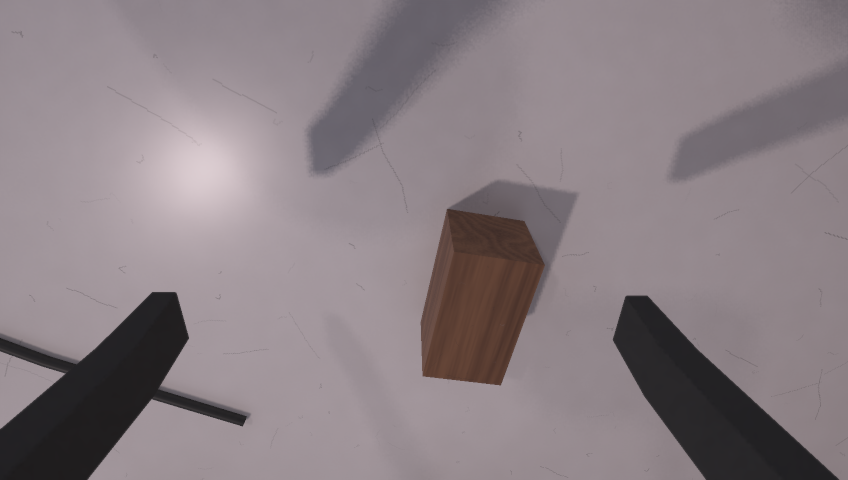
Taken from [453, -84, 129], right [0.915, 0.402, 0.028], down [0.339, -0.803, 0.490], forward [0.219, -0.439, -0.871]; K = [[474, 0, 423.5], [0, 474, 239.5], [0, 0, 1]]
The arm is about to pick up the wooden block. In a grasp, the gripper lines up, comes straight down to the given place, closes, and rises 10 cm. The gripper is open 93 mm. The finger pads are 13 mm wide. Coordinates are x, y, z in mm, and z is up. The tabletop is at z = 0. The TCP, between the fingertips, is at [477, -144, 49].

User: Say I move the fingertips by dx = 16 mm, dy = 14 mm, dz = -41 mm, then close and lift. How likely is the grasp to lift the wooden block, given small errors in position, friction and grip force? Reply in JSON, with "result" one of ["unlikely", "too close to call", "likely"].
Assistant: {"result": "unlikely"}

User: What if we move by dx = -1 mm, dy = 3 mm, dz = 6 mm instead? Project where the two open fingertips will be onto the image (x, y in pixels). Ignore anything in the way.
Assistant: [166, 319] and [632, 322]

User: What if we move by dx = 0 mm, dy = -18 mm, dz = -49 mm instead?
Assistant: [236, 261] and [527, 264]

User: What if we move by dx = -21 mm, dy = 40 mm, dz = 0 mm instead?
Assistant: [92, 97] and [651, 110]

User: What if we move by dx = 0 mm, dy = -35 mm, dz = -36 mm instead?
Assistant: [211, 326] and [510, 327]

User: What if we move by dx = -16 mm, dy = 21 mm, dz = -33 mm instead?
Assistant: [188, 147] and [564, 154]

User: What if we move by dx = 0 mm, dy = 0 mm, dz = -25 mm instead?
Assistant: [223, 255] and [582, 259]

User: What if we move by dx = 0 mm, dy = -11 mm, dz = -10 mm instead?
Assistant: [192, 324] and [575, 326]

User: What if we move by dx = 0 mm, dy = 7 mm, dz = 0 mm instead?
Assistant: [191, 291] and [637, 295]
